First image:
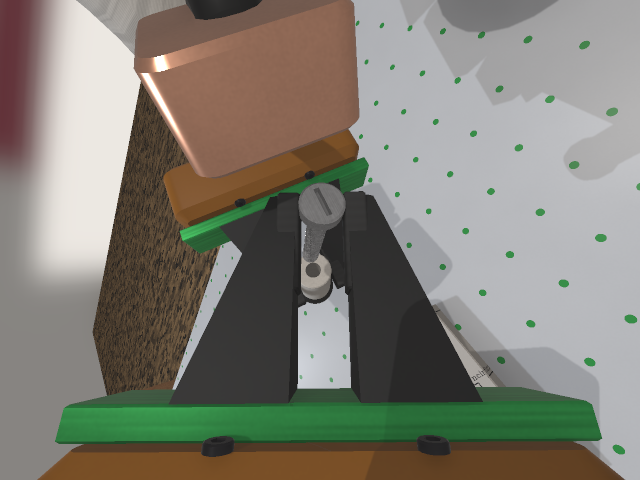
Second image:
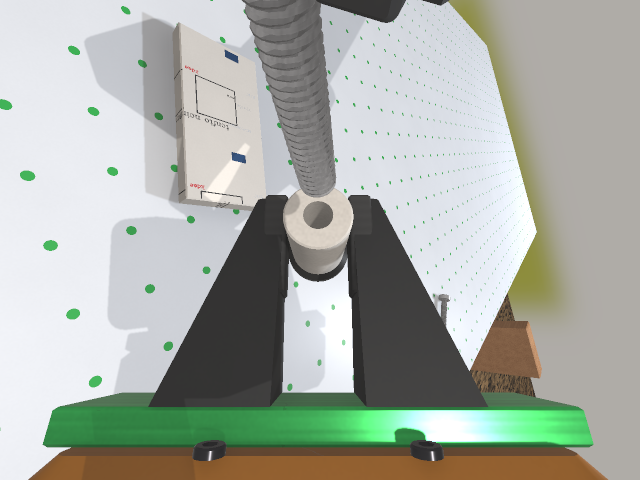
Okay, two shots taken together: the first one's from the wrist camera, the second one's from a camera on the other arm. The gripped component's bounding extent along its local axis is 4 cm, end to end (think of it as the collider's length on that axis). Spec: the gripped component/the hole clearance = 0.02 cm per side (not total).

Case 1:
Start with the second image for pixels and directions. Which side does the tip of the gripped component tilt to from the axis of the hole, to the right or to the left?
Right
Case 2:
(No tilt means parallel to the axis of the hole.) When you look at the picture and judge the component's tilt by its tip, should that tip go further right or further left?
The tip should go further left.
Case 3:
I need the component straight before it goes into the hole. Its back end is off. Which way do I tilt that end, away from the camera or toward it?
Toward the camera.
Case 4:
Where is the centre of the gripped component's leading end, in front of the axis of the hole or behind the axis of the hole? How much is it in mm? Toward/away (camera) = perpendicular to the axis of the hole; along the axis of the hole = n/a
In front, 1.3 mm
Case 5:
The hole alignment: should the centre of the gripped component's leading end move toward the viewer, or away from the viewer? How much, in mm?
Away, 1.3 mm
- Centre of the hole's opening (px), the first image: (313, 270)
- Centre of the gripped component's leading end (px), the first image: (310, 255)
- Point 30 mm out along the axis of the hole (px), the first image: (310, 244)
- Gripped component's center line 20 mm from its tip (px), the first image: (315, 233)
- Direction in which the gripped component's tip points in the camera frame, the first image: [-0.10, 0.38, 0.92]
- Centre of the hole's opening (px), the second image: (318, 214)
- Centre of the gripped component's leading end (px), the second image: (317, 182)
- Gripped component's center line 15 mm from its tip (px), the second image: (303, 109)
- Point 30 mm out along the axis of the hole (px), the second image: (318, 111)
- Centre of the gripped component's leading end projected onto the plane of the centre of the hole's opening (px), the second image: (318, 220)
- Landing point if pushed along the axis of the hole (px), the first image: (312, 267)
